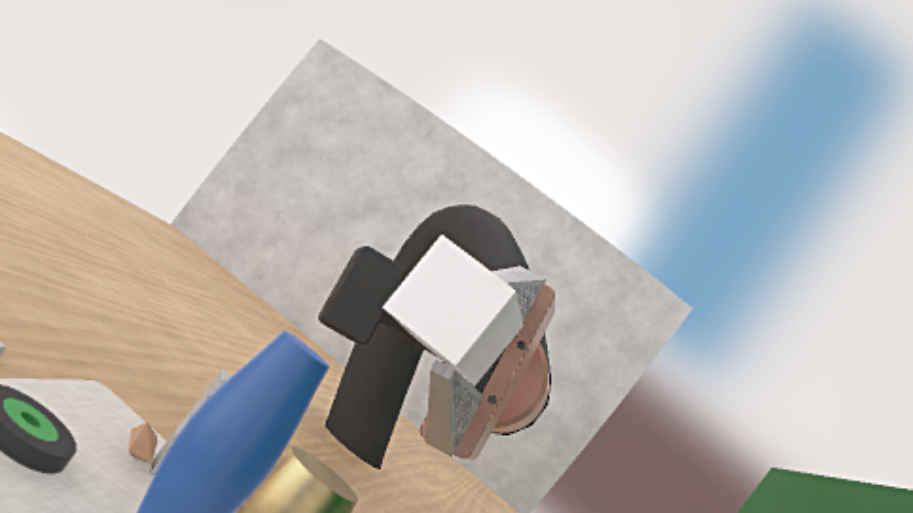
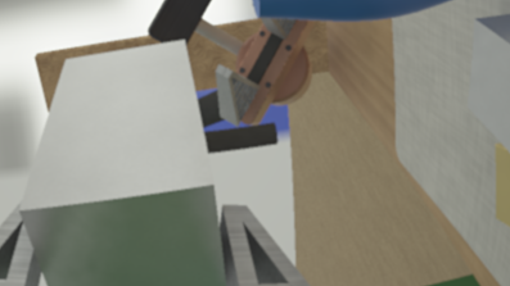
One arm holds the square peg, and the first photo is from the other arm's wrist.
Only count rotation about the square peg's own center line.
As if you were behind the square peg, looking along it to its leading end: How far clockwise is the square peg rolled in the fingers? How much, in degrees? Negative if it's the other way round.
-11
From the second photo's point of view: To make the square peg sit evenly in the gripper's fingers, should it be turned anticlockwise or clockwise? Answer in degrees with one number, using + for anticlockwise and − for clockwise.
-11
